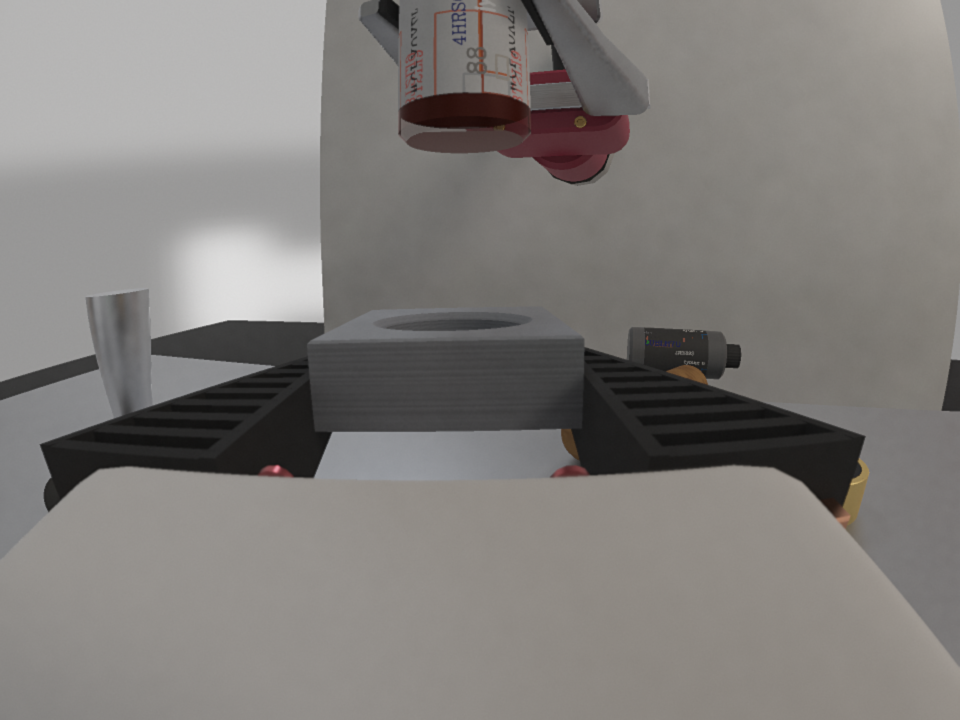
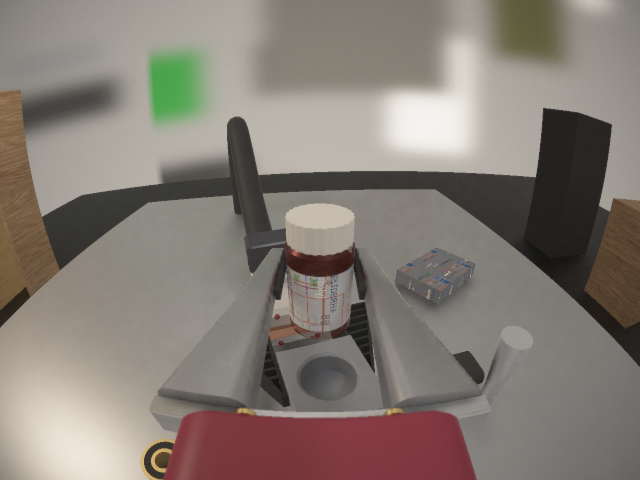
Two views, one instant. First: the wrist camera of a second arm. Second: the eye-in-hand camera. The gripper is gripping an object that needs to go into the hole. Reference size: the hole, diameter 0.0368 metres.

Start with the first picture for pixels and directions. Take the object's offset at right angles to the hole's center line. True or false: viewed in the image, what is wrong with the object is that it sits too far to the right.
True
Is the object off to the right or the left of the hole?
It's off to the right.
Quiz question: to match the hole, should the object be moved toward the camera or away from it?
Away from it
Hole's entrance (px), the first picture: (452, 320)
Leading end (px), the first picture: (464, 141)
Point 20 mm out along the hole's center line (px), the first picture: (450, 241)
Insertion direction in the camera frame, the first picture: [0.02, 0.98, 0.19]
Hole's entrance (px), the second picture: (328, 375)
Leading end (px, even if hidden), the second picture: (320, 321)
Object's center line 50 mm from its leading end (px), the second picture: (320, 239)
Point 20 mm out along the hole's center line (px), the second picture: (329, 355)
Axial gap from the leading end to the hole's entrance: 44.6 mm
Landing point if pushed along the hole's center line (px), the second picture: (320, 371)
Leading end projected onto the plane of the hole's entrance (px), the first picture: (468, 322)
